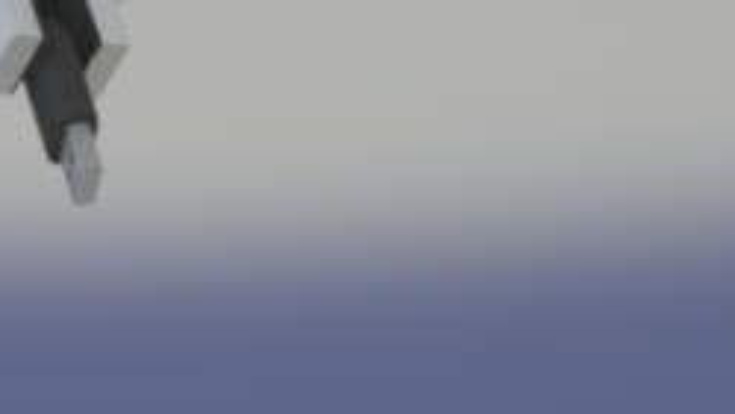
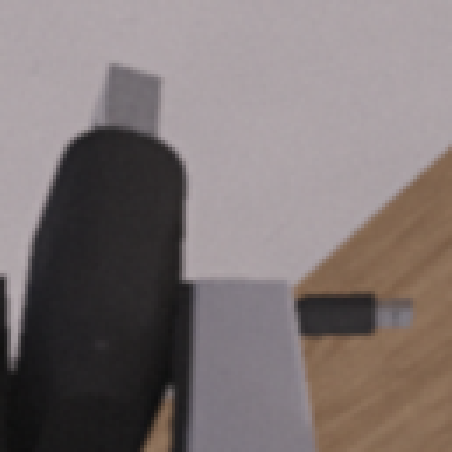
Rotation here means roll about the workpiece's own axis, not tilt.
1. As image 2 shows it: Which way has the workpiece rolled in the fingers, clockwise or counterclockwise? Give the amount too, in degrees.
17 degrees clockwise

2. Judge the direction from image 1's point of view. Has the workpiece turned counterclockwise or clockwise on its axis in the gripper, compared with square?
Counterclockwise

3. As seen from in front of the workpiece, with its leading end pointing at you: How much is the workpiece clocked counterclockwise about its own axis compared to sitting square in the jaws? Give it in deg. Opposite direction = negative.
17
